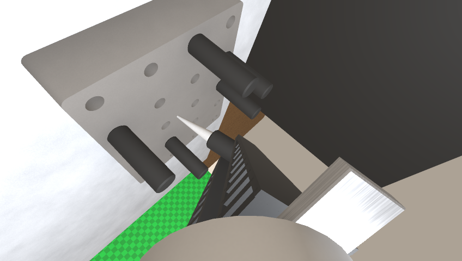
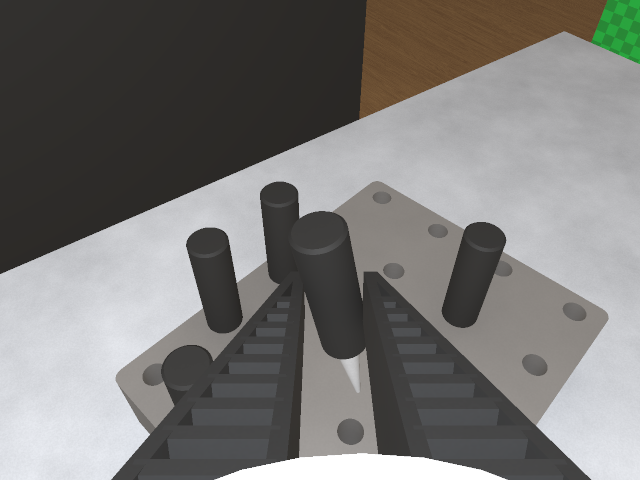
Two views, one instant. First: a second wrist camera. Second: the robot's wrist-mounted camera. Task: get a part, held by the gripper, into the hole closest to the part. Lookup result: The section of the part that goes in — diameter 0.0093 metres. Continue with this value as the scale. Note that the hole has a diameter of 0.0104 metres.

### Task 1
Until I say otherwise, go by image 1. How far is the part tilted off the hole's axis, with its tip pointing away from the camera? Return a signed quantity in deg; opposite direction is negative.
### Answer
3
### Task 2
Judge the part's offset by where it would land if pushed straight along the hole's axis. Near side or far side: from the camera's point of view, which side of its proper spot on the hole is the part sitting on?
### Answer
Far side
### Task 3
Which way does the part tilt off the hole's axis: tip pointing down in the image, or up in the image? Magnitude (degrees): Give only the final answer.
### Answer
Down, 9°
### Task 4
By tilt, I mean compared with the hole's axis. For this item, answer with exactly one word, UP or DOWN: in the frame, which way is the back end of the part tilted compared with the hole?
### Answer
UP
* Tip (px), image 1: (177, 116)
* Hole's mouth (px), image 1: (160, 103)
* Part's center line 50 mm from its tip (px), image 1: (228, 148)
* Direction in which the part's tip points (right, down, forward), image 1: [-0.83, -0.51, 0.23]
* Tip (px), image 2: (358, 390)
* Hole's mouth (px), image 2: (350, 431)
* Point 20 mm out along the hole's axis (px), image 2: (352, 407)
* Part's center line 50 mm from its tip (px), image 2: (338, 312)
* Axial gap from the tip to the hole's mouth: 13 mm
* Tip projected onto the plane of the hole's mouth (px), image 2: (356, 406)
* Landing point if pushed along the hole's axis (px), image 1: (166, 106)
